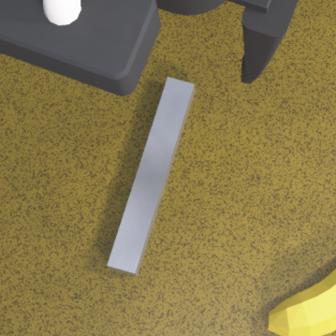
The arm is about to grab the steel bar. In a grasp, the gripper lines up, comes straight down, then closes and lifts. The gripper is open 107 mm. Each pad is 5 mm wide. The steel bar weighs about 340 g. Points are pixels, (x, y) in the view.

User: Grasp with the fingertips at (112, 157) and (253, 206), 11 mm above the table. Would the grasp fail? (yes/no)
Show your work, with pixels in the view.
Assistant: Way in: clear.
The fingers overlap it by 3 mm from their tips.
Width at the pads: 20 mm
Once gripped, the pads press on it head-on.
Weight: about 340 g
Center of mass: (152, 175), 2 mm horizontally from the middle of where it's gripped
The pads can hold that.
Answer: no
